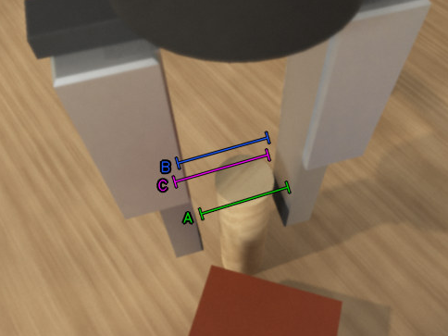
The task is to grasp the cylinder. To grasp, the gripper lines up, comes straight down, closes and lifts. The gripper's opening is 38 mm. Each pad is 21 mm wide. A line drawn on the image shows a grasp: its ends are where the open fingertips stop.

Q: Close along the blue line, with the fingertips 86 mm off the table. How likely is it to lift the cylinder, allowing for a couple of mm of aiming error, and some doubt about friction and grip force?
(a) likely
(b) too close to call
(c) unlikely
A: c
